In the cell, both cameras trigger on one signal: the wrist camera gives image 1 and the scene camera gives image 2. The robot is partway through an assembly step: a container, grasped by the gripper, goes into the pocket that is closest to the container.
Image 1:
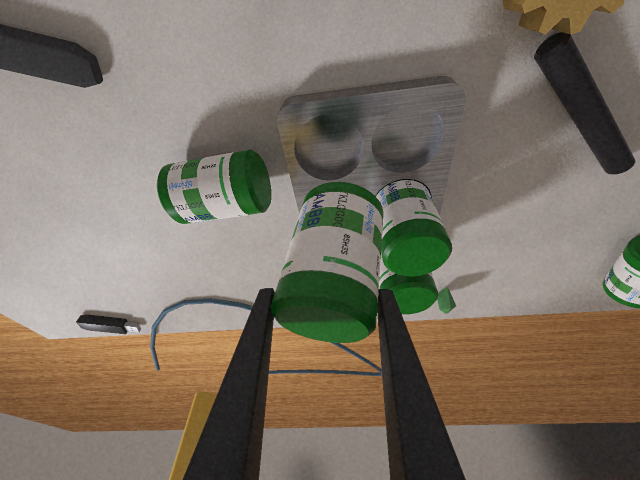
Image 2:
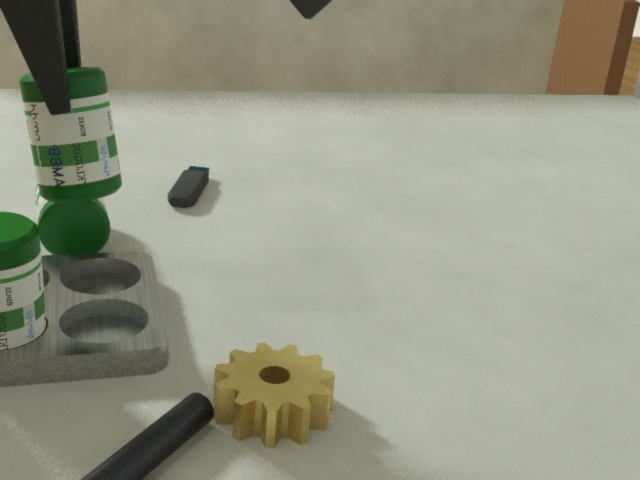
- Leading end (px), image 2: (82, 194)
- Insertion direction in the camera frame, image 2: [-0.08, 0.91, 0.42]
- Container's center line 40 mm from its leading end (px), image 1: (325, 301)
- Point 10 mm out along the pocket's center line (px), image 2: (100, 254)
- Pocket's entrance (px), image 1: (328, 150)
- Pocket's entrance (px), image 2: (100, 275)
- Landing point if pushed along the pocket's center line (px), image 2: (86, 281)
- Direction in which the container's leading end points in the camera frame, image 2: [0.08, 0.96, 0.28]
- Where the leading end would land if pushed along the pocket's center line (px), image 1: (340, 160)
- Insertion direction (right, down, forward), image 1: [0.01, -0.72, 0.70]
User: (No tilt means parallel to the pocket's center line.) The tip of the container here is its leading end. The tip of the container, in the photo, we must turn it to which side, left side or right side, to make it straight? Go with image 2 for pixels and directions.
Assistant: left
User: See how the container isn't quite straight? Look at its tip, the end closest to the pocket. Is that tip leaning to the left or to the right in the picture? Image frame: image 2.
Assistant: Right
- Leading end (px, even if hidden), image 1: (343, 209)
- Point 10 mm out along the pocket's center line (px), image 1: (328, 160)
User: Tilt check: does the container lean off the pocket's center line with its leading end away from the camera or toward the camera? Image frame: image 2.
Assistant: Toward
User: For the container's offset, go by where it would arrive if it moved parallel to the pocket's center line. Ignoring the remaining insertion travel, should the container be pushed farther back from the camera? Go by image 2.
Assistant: Yes.
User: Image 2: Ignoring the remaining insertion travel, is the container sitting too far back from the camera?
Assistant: No.
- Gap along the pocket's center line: 39 mm
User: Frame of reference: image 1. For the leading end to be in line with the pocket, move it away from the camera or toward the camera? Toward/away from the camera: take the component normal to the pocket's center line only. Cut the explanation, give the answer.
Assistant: Toward
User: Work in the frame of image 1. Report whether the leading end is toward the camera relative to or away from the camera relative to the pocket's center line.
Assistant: Away
